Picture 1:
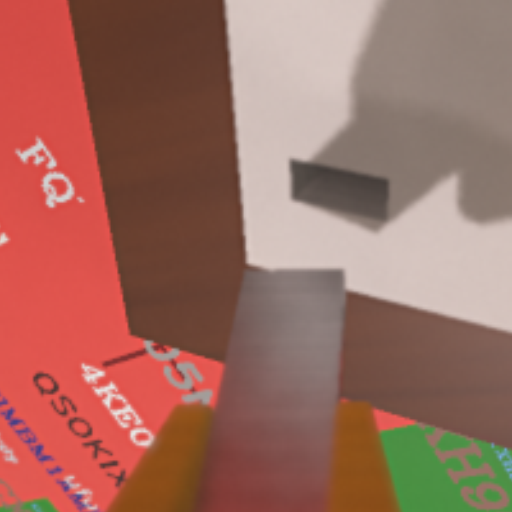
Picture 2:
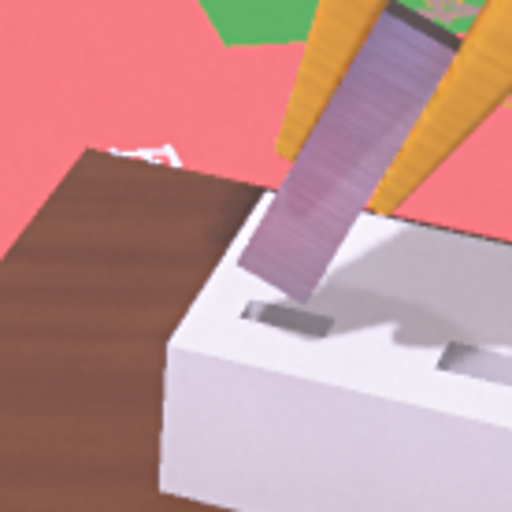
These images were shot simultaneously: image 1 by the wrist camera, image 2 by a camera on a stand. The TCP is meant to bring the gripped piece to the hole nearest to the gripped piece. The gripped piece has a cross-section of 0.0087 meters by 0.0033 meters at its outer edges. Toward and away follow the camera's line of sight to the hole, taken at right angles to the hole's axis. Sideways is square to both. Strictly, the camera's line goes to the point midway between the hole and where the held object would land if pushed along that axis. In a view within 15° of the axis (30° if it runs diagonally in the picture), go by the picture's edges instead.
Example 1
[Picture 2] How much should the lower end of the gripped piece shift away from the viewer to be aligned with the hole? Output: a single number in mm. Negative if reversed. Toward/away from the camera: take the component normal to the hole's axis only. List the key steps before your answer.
Picture 2: leading end at [273, 277], hole at [287, 318]
Picture 1: leading end at [296, 284], hole at [338, 190]
Let g be the gap along the axis, d the offset away from picture 2's camera, and s the offset to the right in picture 2
s ≈ -1.8 mm
In picture 2 it looks 4.2 mm out along the axis: 0.86 g + 0.52 d = 4.2
In picture 1 it looks 8.6 mm out along the axis: 0.61 g - 0.49 d - 0.62 s = 8.6
Solving: g = 8.1 mm, d = -5.2 mm
Answer: 5.2
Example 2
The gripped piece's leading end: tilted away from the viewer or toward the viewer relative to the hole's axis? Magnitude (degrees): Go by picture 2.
7° away
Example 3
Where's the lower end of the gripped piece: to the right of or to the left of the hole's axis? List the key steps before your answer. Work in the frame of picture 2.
Leading end at [273, 277], hole at [287, 318]
Gap along the axis ≈ 8.1 mm
Pushed straight in, it lands at [269, 341]
Its miss has a component of 16.4 px to the left
Scale that way ≈ 9.11 px/mm
Offset = 16.4 / 9.11 = 1.8 mm
Answer: left
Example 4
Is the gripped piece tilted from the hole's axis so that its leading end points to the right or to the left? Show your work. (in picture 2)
Leading end at [273, 277]
30 mm back along its center line: [393, 74]
If it were straight, that would be at [291, 32]
The difference has a component of 105.3 px to the right
At about 9.58 px/mm, that's 105.3 / 9.58 = 11.0 mm
Its tail end leans asin(11.0 / 30) = 22° that way, so its leading end points to the left
Answer: left
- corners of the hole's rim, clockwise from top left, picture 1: [289, 157], [389, 179], [387, 222], [291, 200]
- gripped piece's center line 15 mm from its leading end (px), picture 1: [280, 402]
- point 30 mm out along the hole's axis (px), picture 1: [147, 392]
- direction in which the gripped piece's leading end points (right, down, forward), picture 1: [0.00, -0.59, 0.81]
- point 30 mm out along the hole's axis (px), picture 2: [304, 79]
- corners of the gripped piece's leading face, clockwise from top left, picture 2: [243, 249], [312, 290], [305, 305], [234, 264]
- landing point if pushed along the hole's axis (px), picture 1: [334, 239]
